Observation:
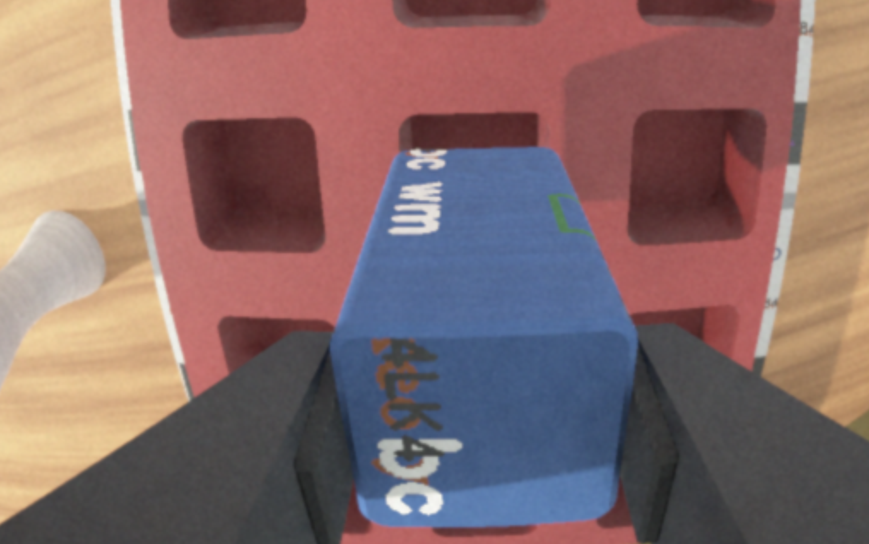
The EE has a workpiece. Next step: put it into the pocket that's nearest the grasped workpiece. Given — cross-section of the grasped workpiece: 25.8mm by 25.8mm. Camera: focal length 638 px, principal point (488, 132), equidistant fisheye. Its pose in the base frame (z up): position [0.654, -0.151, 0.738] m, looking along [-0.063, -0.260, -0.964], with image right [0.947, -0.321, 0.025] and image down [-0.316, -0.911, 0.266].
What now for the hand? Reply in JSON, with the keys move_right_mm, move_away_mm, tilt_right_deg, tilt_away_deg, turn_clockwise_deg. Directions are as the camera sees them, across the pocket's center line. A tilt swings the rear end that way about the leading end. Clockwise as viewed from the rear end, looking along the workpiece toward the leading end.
{"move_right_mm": -0.3, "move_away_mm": 0.8, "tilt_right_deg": 0, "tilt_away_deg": 0, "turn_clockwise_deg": 0}
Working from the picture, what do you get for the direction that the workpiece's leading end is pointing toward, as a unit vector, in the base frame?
[-0.01, 0.00, -1.00]
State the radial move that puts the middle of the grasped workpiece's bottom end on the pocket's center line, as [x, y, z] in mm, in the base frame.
[-0.5, -0.6, 0.0]
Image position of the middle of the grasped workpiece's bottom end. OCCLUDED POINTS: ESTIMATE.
(477, 225)
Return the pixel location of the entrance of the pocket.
(475, 185)
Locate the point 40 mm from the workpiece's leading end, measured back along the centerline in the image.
(484, 381)
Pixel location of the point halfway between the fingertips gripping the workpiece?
(484, 373)
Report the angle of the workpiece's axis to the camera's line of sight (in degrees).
24 degrees
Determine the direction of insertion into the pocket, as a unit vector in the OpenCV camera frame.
[-0.02, -0.27, 0.96]
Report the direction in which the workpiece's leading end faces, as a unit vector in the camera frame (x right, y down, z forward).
[-0.03, -0.27, 0.96]
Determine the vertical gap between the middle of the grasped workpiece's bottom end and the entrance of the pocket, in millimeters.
20.3 mm
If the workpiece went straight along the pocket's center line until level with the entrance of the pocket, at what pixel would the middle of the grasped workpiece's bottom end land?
(476, 181)
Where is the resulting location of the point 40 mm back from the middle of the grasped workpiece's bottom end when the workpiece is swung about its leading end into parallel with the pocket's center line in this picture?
(481, 381)
